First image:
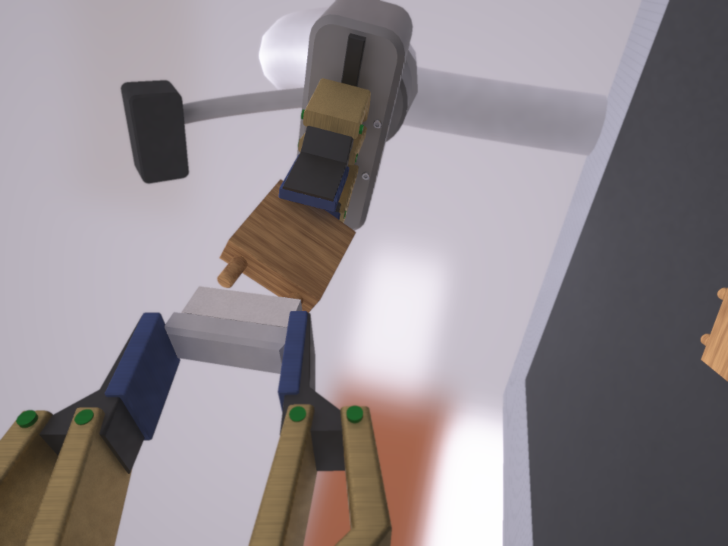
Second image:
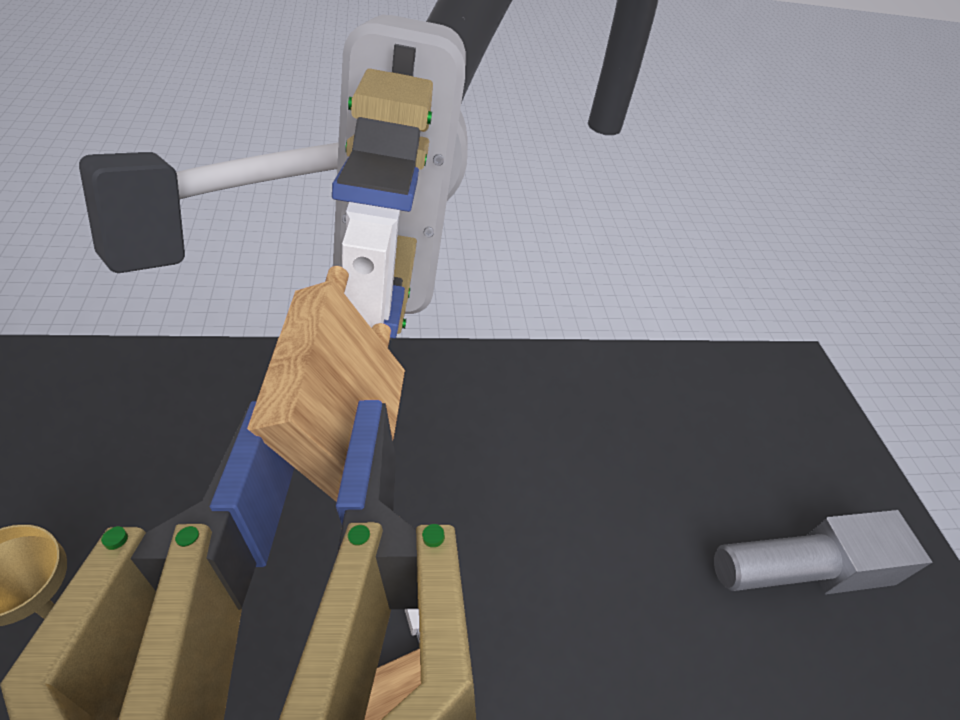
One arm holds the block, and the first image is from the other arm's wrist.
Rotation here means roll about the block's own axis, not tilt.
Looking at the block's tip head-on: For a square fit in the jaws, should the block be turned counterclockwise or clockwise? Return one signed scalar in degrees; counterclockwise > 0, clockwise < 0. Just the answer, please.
21
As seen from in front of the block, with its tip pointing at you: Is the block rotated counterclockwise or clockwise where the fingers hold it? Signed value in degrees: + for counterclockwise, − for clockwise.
-21
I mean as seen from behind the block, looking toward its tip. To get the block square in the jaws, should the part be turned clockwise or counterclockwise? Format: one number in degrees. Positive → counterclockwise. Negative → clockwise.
-21
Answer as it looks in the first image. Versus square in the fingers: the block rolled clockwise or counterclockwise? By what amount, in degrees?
clockwise, 21 degrees
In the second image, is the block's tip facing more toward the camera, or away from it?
away
